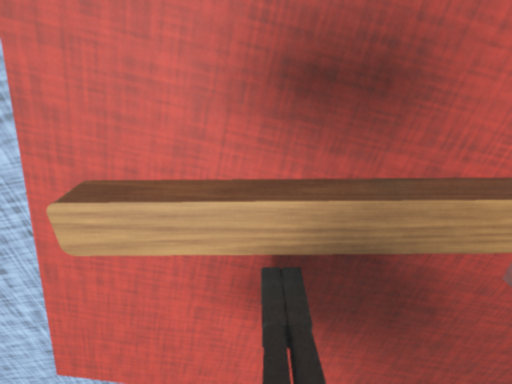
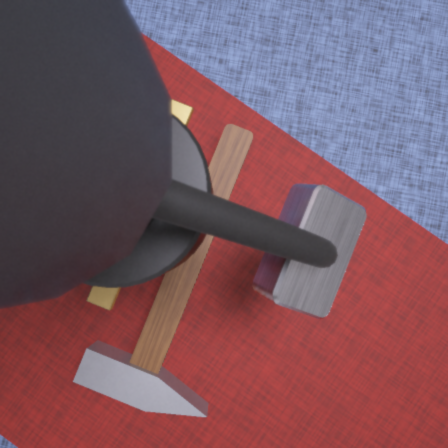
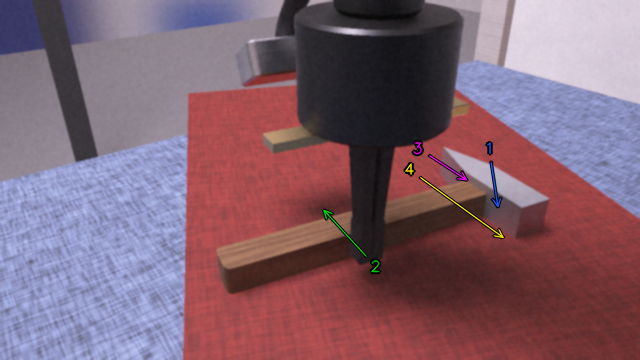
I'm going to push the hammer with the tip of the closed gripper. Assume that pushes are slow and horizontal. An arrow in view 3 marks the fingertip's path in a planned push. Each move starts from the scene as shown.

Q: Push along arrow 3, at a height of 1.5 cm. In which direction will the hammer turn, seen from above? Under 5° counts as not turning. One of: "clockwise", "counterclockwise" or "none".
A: clockwise

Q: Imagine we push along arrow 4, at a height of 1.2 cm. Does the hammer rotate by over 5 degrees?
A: Yes

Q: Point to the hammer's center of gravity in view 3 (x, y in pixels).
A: (477, 196)
